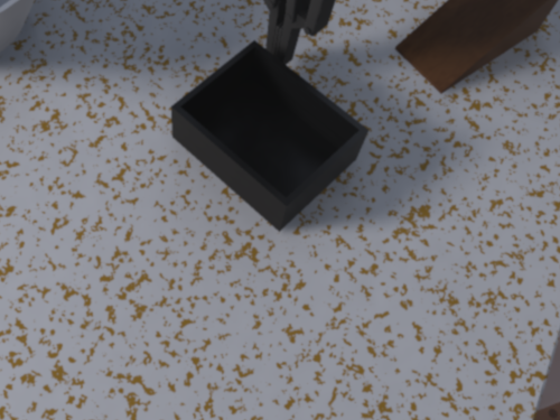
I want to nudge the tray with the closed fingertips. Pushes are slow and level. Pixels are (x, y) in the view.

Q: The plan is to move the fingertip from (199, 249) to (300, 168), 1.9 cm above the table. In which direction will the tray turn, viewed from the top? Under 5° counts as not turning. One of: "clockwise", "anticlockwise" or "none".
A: anticlockwise

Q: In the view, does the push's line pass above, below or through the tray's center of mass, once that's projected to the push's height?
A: Below it

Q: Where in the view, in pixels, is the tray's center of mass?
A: (265, 137)

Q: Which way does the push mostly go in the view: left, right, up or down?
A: right
